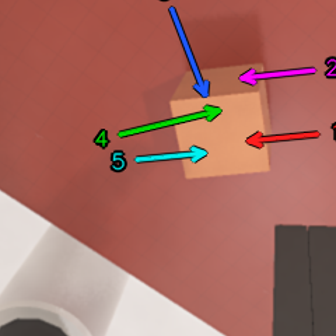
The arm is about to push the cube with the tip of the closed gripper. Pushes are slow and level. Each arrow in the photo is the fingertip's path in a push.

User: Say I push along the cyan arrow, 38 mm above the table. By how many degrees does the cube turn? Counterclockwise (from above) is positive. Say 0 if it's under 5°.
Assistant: 19

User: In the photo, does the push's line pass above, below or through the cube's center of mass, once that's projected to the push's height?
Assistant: Below it

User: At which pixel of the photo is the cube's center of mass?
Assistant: (225, 118)

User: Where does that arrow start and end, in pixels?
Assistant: From (137, 159) to (204, 153)
